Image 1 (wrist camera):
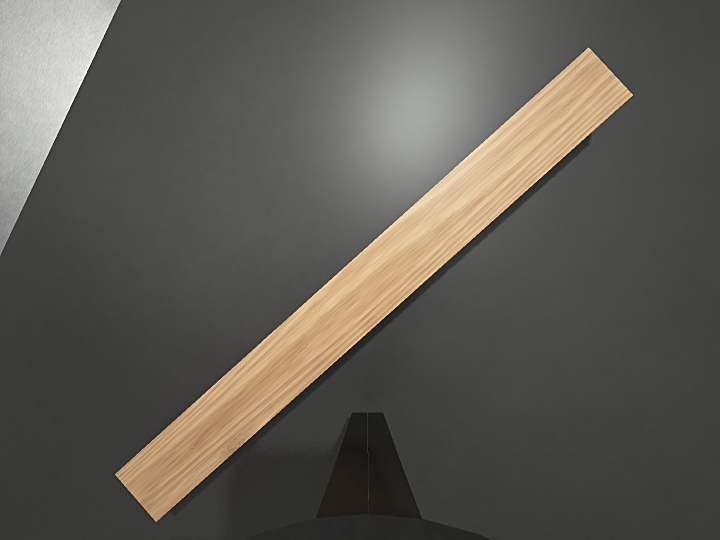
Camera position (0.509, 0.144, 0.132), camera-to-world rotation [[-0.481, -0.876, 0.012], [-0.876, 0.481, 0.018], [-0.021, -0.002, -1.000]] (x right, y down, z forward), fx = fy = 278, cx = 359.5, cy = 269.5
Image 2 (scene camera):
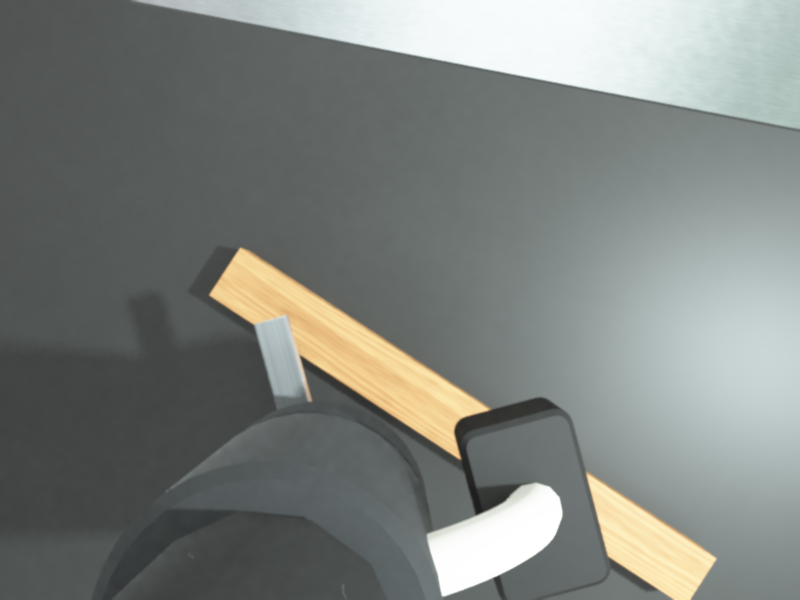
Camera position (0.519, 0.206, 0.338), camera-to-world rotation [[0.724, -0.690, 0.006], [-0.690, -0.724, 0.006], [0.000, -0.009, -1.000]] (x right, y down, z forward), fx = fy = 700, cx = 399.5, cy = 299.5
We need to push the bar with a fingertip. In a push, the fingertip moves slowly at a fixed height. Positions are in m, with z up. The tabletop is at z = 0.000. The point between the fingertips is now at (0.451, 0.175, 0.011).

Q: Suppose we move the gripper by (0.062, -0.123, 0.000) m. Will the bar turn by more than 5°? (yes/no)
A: no
